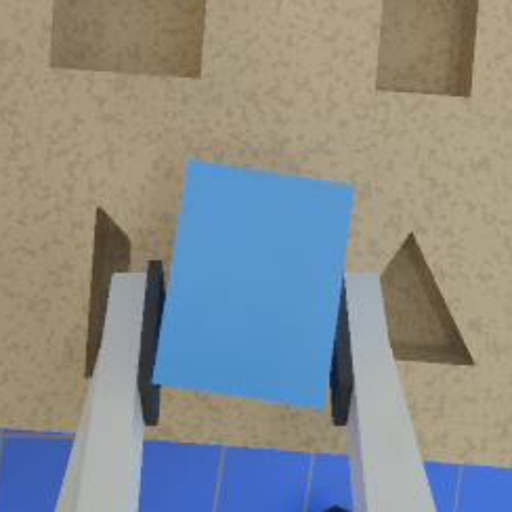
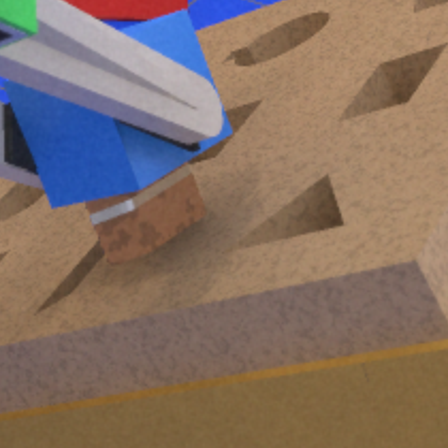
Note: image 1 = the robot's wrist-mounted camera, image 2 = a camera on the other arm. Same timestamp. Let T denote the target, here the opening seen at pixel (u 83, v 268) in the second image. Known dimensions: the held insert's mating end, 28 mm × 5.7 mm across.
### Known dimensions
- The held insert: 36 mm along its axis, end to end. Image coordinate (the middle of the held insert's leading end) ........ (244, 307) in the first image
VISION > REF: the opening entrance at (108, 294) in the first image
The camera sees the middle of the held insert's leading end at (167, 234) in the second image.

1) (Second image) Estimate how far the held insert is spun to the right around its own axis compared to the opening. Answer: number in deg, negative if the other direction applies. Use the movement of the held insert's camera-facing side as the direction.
-4
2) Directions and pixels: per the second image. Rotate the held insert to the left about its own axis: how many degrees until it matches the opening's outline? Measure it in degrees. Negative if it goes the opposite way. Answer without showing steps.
-4
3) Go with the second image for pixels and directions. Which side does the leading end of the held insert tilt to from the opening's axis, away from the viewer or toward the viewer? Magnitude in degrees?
7 degrees toward
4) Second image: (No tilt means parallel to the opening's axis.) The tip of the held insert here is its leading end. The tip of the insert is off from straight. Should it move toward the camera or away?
away
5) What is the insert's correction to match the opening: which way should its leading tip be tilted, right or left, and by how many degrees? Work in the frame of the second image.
Right, 9 degrees
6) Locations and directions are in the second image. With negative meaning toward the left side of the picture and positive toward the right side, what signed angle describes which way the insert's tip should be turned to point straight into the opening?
+9°
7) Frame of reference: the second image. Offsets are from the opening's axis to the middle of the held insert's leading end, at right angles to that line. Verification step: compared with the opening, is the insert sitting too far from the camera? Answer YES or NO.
NO
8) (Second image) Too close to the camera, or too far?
Too close.
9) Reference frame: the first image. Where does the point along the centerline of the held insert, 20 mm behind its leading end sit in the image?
(249, 295)
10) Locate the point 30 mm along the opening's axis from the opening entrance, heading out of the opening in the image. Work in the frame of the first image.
(74, 313)
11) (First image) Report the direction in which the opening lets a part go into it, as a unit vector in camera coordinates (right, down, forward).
[0.01, -0.03, 1.00]
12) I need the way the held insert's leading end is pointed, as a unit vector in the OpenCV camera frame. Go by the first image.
[-0.04, 0.15, 0.99]
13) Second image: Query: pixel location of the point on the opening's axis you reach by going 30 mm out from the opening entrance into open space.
(4, 133)
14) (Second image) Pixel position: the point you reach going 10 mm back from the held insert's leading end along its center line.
(148, 182)
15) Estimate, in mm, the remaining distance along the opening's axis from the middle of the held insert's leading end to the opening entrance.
2.6 mm
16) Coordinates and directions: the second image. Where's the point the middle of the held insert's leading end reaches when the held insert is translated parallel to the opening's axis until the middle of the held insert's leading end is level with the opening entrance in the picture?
(174, 246)
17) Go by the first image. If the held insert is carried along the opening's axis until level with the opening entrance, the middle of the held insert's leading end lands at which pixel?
(244, 306)
